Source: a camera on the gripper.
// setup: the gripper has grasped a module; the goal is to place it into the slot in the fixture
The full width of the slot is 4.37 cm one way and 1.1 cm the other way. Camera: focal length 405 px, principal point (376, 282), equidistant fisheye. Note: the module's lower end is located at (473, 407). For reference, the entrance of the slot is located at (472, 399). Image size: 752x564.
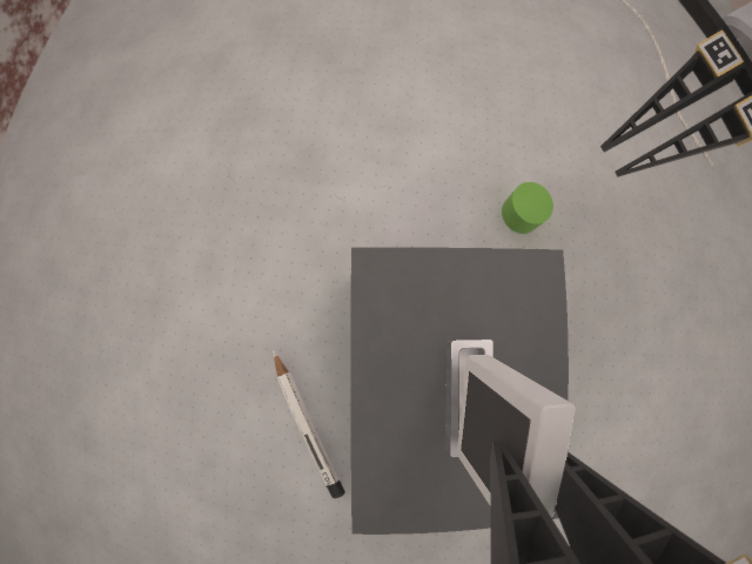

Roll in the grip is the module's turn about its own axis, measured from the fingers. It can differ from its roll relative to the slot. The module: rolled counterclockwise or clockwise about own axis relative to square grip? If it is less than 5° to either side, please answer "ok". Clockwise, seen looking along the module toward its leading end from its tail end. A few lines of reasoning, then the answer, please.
Across its leading end, its midline runs from (468, 454) to (478, 355)
Square in the fingers, that would run from (470, 454) to (476, 355)
So it's rolled about 3° clockwise
Answer: ok
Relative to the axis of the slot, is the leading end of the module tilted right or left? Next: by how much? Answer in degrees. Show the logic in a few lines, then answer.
Leading end at (473, 407)
50 mm back along its center line: (527, 461)
If it were straight, that would be at (515, 433)
The difference has a component of 14.7 px right
At about 3.29 px/mm, that's 14.7 / 3.29 = 4.5 mm
Its tail end leans asin(4.5 / 50) = 5° that way, so its leading end points left
Answer: left, 5°
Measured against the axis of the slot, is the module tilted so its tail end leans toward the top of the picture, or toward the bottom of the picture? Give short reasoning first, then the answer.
Leading end at (473, 407)
50 mm back along its center line: (527, 461)
If it were straight, that would be at (515, 433)
The difference has a component of 30.8 px toward the bottom of the picture
At about 3.35 px/mm, that's 30.8 / 3.35 = 9.2 mm
Its tail end leans asin(9.2 / 50) = 11° that way, so its leading end points toward the top of the picture
Answer: down
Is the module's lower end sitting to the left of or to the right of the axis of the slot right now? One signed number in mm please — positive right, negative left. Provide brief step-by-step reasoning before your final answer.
Leading end at (473, 407), slot at (472, 399)
Gap along the axis ≈ 12.3 mm
Pushed straight in, it lands at (466, 402)
Its miss has a component of 5.5 px left
Scale that way ≈ 2.27 px/mm
Offset = 5.5 / 2.27 = 2.4 mm
Answer: -2.4
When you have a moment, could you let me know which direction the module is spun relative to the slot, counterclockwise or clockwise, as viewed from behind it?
Clockwise
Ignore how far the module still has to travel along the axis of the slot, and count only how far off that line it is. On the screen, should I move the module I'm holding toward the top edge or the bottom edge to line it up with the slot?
top
